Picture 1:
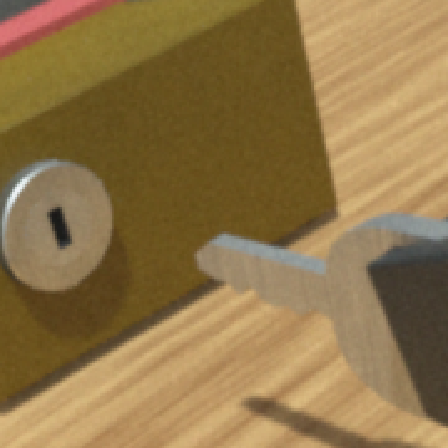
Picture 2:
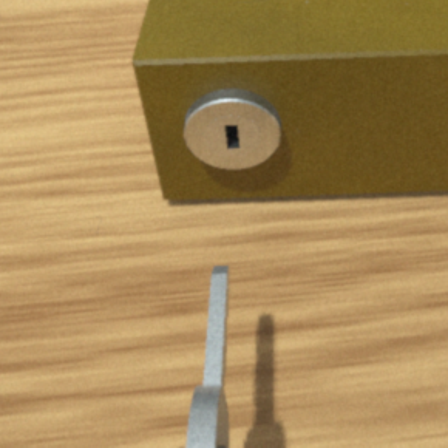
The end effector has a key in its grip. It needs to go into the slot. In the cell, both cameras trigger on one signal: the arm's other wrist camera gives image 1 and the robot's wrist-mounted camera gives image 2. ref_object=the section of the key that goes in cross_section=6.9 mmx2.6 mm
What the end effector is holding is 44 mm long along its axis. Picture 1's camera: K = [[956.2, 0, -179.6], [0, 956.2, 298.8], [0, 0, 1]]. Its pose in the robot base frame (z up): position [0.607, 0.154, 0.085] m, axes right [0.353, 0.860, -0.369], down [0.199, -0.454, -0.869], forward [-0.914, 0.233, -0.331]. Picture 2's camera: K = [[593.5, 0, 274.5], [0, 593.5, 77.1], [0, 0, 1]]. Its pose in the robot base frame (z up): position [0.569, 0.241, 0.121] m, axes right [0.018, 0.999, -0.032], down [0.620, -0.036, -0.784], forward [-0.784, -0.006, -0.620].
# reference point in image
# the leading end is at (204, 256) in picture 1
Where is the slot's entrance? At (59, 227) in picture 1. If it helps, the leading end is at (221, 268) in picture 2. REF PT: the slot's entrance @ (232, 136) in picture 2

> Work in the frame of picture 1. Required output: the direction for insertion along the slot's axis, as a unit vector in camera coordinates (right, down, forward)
[-0.35, -0.20, 0.91]

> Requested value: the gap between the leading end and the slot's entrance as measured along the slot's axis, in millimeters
34.2

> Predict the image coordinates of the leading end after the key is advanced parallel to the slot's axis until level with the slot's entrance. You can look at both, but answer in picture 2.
(229, 133)

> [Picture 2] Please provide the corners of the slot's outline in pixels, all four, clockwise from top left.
(224, 125), (237, 124), (240, 148), (227, 148)

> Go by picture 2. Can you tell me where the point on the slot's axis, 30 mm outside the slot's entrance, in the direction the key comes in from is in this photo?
(226, 251)

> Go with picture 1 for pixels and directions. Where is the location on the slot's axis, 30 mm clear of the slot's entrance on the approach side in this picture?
(186, 256)

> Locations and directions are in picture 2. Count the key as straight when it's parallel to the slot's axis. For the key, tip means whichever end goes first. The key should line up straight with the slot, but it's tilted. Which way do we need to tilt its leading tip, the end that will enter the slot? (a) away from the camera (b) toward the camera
a

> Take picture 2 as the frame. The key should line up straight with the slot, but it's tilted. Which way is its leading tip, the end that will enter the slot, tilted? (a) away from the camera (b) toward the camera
b

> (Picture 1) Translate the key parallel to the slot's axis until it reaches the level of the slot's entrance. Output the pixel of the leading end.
(55, 224)

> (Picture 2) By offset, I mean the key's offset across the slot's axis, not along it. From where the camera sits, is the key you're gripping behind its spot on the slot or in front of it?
In front

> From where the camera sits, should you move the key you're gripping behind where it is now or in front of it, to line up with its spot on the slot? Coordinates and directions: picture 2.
Behind

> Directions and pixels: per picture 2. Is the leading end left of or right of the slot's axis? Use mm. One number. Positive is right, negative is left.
-0.6

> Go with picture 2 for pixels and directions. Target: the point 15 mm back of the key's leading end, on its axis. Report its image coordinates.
(216, 354)

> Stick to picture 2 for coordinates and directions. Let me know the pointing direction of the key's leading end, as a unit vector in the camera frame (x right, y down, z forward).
[-0.01, -0.67, 0.75]

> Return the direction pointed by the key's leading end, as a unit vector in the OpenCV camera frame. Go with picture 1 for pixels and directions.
[-0.37, -0.25, 0.89]

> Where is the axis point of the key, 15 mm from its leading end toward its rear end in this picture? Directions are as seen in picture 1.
(295, 283)

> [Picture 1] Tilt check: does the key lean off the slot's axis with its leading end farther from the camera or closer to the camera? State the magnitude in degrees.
2 degrees closer

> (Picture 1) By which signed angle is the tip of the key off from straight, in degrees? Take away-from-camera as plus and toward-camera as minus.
-2°
